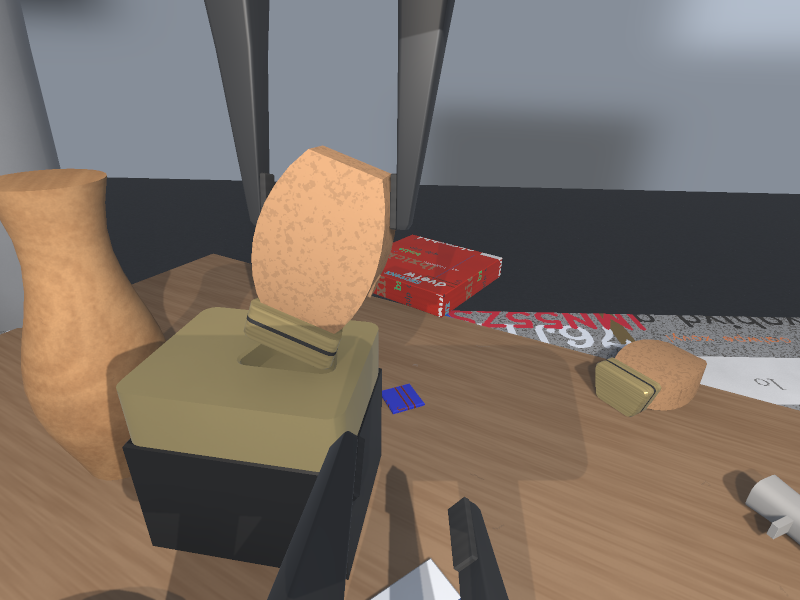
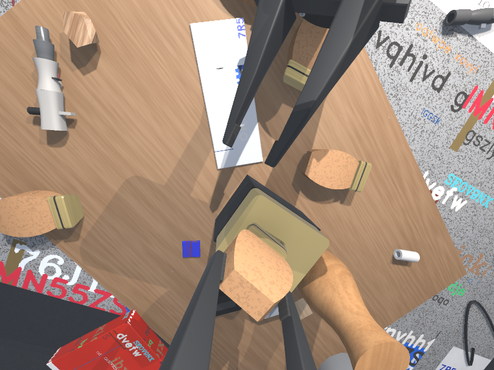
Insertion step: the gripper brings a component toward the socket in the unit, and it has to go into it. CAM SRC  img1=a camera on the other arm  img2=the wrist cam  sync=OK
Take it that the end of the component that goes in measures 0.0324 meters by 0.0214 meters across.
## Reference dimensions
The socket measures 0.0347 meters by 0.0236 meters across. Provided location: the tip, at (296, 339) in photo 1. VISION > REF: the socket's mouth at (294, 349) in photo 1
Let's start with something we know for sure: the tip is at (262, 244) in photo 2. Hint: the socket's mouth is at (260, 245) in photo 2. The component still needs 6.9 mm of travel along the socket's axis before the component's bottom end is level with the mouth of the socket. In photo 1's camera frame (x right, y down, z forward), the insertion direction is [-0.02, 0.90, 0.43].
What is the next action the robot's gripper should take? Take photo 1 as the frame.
Swing the component's rear end 18° left and 5° to the far side, pivoting on its tip. Turn it 2° counterclockwise, as seen from its rear end. Shift the component 4.5 mm to the far side. Then slide it straight in.
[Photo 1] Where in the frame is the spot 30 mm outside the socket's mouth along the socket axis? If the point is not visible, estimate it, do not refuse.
(288, 276)
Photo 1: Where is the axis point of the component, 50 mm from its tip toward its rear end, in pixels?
(335, 212)
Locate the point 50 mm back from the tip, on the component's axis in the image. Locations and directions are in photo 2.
(251, 277)
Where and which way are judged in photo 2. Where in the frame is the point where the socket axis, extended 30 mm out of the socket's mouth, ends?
(267, 268)
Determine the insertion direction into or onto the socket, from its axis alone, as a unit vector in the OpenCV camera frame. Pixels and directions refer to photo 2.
[-0.12, -0.24, 0.96]
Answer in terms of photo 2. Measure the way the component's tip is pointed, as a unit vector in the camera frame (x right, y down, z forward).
[0.17, -0.09, 0.98]
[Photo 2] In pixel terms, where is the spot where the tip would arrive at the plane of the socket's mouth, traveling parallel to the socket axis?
(260, 240)
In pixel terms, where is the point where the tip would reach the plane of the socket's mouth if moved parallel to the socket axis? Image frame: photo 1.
(297, 356)
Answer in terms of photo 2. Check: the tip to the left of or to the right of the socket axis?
Right
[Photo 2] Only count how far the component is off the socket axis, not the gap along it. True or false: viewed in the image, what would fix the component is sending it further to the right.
False
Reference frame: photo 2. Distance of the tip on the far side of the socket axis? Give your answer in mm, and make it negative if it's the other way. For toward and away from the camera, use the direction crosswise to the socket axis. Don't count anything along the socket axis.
-4.3
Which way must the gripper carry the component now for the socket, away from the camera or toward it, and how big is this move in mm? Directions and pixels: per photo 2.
Away from the camera, 4.3 mm.
